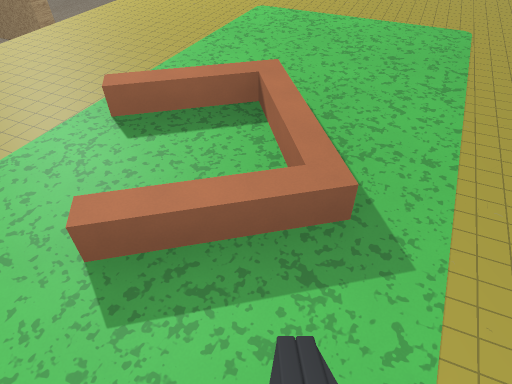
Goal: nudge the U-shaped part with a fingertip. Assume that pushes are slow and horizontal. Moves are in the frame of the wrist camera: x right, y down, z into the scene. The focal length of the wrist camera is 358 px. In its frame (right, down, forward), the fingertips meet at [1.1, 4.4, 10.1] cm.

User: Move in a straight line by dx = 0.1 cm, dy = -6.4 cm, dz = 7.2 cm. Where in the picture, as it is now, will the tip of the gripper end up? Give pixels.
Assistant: [281, 149]

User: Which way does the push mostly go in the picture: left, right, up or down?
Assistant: up

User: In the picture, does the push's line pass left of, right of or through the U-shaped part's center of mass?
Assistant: Right of it

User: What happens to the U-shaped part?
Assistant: It slides, and turns counterclockwise by about 10° (seen from above).

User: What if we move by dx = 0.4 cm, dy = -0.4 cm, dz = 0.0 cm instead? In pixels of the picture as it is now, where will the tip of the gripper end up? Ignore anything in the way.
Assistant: [307, 331]

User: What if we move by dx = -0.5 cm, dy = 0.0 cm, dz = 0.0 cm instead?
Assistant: [277, 347]

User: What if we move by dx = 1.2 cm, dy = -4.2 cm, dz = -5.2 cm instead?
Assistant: [418, 204]
